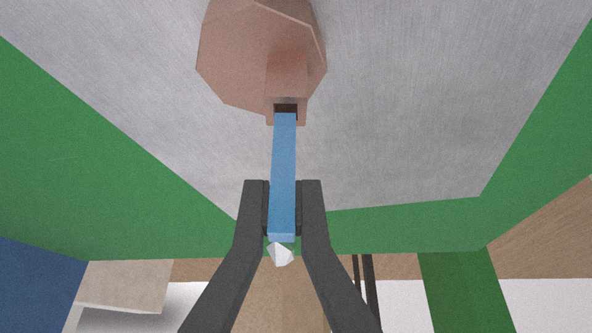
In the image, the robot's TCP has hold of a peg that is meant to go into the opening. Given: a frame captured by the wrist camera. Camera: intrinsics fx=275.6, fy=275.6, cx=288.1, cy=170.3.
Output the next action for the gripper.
It's lined up and straight, so slide it straight in.
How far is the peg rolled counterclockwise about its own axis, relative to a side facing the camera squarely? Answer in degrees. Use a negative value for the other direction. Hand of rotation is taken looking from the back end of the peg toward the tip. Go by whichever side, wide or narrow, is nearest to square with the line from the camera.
2
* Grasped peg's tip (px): (285, 119)
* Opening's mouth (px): (285, 112)
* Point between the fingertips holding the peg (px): (282, 187)
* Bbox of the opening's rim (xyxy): [273, 103, 297, 120]
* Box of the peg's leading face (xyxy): [275, 112, 294, 125]
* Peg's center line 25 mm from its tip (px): (283, 165)
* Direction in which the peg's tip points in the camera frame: [0.02, -0.86, 0.51]
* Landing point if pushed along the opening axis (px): (285, 112)
